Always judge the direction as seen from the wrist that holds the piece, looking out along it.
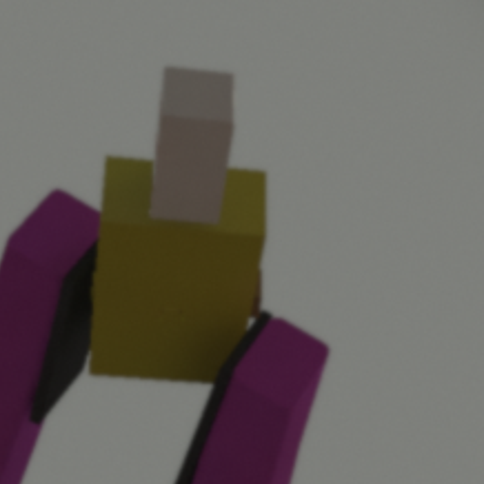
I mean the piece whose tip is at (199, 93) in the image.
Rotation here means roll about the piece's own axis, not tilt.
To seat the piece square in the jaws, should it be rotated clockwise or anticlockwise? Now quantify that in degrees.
anticlockwise, 28 degrees
